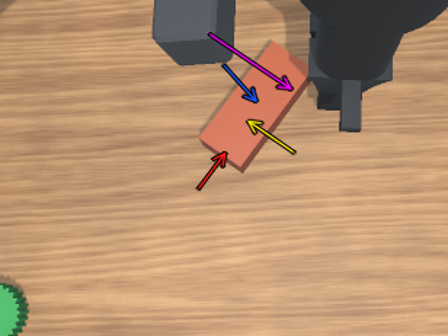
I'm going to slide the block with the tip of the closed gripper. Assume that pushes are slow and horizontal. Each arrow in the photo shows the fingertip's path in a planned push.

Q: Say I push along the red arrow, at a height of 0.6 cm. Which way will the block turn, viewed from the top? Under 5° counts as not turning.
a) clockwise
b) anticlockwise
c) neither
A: c
